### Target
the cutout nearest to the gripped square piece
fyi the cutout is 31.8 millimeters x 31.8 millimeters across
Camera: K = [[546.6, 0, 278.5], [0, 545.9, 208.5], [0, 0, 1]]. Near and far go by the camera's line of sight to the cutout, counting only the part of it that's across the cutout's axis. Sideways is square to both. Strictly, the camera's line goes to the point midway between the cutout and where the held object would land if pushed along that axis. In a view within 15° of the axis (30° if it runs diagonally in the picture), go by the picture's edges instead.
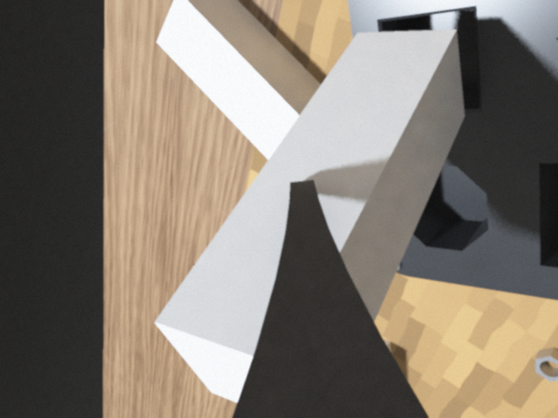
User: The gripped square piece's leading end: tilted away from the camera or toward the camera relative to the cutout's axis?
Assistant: toward
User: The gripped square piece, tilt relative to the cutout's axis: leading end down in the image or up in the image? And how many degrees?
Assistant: up, 19 deg
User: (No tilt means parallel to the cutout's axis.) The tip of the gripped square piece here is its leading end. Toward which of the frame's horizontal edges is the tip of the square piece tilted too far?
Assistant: Toward the top edge
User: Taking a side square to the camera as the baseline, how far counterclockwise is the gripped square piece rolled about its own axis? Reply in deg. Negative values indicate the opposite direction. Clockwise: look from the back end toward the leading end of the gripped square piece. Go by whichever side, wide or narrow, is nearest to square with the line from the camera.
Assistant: 32
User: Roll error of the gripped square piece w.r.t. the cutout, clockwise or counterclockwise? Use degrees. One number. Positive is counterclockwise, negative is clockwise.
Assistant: -5
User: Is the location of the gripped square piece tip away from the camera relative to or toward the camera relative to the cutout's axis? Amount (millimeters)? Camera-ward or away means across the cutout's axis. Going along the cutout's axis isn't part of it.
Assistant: toward, 0.2 mm
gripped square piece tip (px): (411, 75)
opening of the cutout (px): (428, 64)
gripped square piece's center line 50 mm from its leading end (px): (351, 182)
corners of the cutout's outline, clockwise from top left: (379, 22), (473, 9), (478, 109), (390, 112)
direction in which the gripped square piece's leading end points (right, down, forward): [0.45, -0.71, 0.54]
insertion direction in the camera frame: [0.56, -0.41, 0.72]
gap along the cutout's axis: 14.9 mm
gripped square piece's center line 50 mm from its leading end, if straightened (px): (334, 121)
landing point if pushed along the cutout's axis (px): (428, 64)
